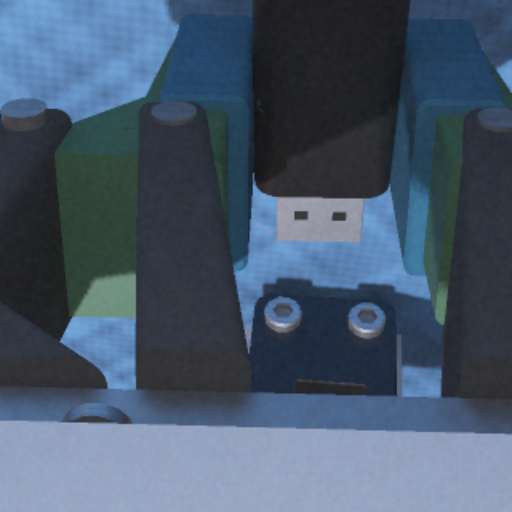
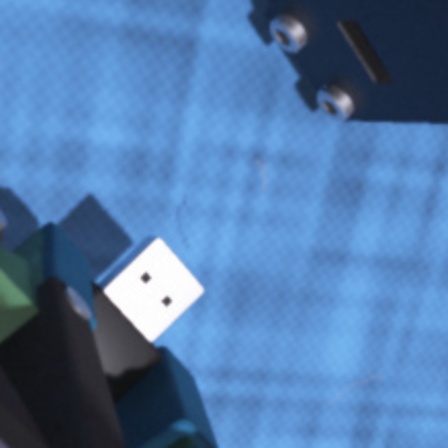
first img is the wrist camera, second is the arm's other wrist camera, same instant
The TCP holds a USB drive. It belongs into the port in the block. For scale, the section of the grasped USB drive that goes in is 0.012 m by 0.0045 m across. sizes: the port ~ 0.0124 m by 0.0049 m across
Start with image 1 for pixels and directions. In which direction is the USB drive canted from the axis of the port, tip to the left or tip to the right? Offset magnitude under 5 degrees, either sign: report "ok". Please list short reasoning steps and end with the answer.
Tip at (318, 230)
30 mm back along its center line: (326, 71)
If it were straight, that would be at (327, 71)
The difference has a component of 1.0 px to the left
At about 8.1 px/mm, that's 1.0 / 8.1 = 0.1 mm
Its rear end leans asin(0.1 / 30) = 0° that way
So: ok
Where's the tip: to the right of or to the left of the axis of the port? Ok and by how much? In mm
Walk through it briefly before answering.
Tip at (318, 230), port at (329, 393)
Gap along the axis ≈ 42.9 mm
Pushed straight in, it lands at (309, 393)
Its miss has a component of 19.7 px to the left
Scale that way ≈ 5.8 px/mm
Offset = 19.7 / 5.8 = 3.4 mm
So: left, 3.4 mm
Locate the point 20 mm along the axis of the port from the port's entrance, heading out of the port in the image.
(334, 325)
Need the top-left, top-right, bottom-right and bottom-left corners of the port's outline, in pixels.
(294, 379), (365, 384), (365, 409), (292, 403)
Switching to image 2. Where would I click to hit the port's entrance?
(365, 53)
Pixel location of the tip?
(177, 262)
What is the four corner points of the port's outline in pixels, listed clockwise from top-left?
(336, 22), (355, 19), (395, 83), (376, 84)
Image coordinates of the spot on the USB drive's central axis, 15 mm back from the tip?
(109, 328)
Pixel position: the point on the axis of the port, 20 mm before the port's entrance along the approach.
(271, 144)
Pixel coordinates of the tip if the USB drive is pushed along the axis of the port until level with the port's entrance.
(377, 70)
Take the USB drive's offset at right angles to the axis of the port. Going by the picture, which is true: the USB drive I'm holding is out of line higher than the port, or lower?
lower
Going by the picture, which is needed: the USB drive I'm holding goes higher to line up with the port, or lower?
higher
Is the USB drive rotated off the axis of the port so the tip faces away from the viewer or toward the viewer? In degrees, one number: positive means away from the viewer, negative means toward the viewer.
0
